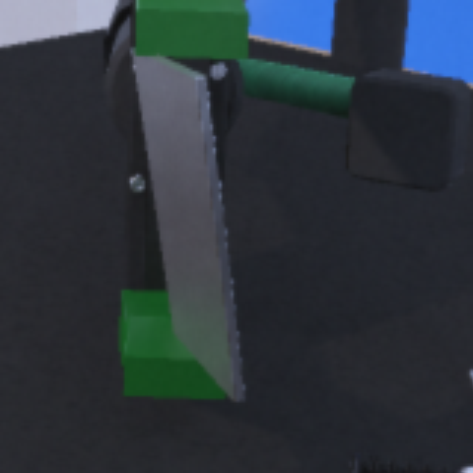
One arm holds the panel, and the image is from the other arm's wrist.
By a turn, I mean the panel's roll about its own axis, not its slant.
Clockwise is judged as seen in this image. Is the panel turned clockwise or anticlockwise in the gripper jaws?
Anticlockwise
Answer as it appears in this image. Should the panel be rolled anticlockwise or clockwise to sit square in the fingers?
Clockwise
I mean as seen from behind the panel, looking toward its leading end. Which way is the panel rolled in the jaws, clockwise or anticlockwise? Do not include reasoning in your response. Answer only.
Clockwise
